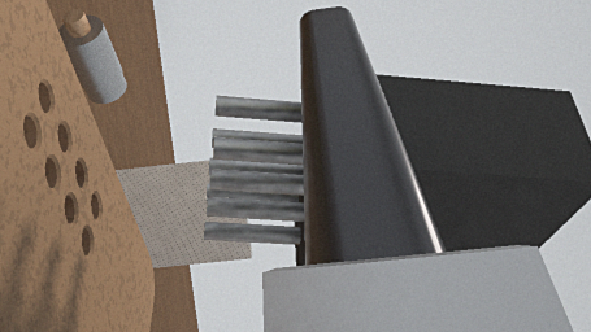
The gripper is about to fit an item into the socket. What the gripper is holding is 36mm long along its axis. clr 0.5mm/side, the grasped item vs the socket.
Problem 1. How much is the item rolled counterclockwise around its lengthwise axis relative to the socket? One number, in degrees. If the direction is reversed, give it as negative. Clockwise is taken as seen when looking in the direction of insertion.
+12
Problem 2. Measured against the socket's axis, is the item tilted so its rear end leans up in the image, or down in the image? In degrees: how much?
down, 10 degrees
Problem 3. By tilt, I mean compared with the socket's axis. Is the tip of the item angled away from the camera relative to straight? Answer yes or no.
no
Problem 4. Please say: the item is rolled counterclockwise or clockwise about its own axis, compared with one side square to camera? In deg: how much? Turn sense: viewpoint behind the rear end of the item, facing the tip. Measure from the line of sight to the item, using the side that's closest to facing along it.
clockwise, 35 degrees
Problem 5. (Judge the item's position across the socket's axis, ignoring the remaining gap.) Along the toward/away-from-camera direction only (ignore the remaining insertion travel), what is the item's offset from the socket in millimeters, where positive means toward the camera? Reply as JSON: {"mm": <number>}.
{"mm": -3}
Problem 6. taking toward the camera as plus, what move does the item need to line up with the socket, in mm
+3 mm
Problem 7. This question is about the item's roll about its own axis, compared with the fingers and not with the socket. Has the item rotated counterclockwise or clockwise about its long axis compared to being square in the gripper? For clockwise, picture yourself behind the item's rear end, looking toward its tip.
counterclockwise
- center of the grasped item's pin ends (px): (209, 172)
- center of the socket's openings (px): (68, 173)
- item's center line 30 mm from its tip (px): (486, 191)
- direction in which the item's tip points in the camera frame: [-0.99, -0.07, -0.11]
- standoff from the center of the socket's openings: 14 mm
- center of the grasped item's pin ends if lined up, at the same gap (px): (203, 158)
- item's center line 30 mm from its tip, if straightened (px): (507, 140)
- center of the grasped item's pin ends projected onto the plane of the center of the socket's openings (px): (81, 186)
